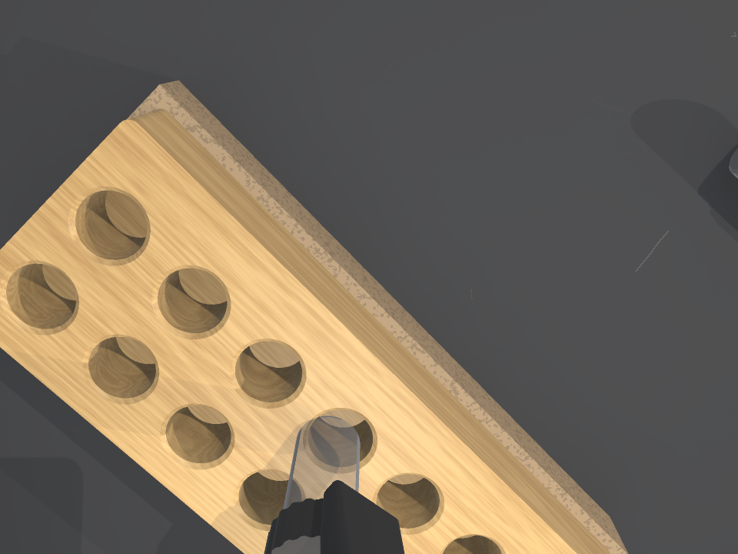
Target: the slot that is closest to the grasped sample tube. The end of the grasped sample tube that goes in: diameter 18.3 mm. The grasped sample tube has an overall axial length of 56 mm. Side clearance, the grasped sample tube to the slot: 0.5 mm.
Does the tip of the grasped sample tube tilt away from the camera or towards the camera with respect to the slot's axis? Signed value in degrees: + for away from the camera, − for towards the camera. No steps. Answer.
0
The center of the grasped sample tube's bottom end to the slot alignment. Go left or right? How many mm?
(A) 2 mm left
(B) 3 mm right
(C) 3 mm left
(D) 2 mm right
B
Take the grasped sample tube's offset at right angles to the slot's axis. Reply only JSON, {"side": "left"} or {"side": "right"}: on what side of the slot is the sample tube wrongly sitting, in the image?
{"side": "left"}
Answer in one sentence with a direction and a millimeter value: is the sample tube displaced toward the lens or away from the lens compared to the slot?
It is displaced 2 mm toward the lens.
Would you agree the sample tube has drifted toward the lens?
Yes
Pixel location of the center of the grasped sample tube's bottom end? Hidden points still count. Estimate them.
(328, 442)
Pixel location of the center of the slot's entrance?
(340, 441)
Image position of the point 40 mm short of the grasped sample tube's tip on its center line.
(318, 532)
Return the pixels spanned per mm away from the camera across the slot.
3.0
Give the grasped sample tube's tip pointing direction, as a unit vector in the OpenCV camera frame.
[0.00, -0.30, 0.95]
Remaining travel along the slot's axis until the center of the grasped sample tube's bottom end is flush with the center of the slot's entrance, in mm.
5 mm
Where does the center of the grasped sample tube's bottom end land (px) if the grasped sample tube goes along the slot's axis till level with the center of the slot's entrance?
(329, 433)
